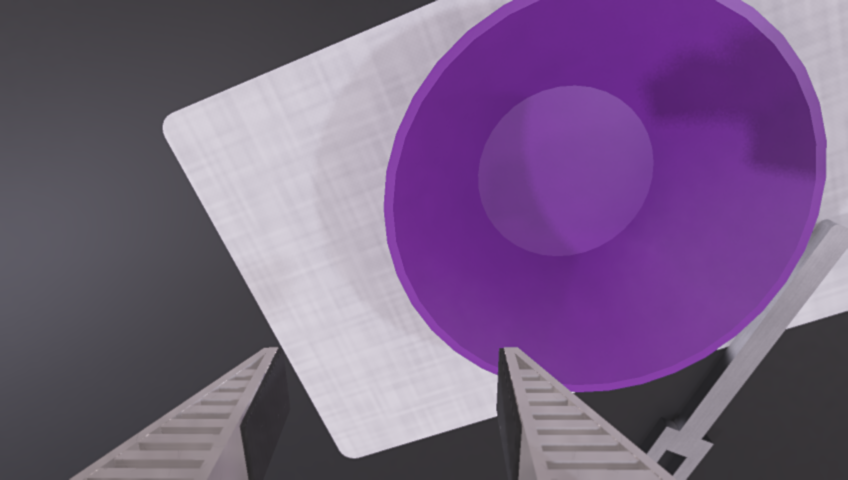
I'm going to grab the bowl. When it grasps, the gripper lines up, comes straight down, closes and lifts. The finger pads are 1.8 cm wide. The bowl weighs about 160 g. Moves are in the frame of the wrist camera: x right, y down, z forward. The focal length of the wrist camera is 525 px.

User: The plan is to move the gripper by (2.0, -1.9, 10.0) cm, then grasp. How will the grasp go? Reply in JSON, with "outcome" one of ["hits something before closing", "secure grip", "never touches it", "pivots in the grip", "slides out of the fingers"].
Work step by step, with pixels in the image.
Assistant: Open fingertips: (394, 273) and (512, 273)
Their height above the table: 3.3 cm
Way in: clear.
The fingers overlap it by 2.5 cm from their tips.
Width at the pads: 3.3 cm
Once gripped, the pads press on it about 20° from head-on.
Weight: about 160 g
Center of mass: (576, 187), 6.9 cm horizontally from the middle of where it's gripped
That's more twist than the pads can resist.
Answer: {"outcome": "pivots in the grip"}
